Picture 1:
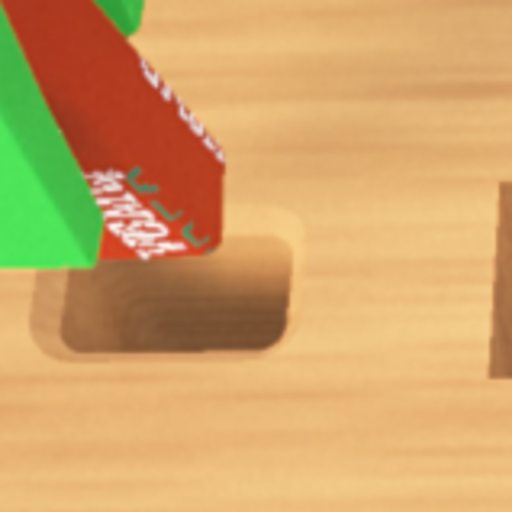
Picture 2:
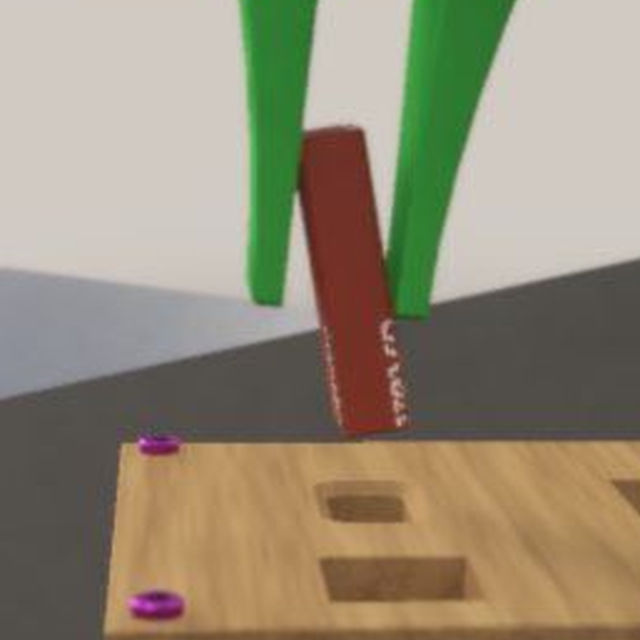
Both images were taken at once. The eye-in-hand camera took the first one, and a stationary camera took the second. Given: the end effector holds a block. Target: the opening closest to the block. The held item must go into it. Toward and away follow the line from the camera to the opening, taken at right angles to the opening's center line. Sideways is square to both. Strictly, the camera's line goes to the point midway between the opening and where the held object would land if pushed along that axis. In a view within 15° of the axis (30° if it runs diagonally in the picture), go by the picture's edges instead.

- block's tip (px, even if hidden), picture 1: (115, 203)
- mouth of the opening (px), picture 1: (169, 282)
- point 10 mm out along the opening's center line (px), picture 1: (117, 209)
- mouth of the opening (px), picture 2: (370, 500)
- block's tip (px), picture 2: (372, 421)
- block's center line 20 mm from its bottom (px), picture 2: (347, 271)
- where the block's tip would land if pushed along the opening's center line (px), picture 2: (370, 501)
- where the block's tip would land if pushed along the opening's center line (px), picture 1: (171, 282)

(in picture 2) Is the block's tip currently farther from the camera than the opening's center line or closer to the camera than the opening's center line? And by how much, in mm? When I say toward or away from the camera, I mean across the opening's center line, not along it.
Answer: 0.2 mm closer

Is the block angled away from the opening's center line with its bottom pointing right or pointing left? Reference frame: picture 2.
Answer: right

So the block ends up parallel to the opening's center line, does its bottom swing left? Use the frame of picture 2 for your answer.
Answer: yes
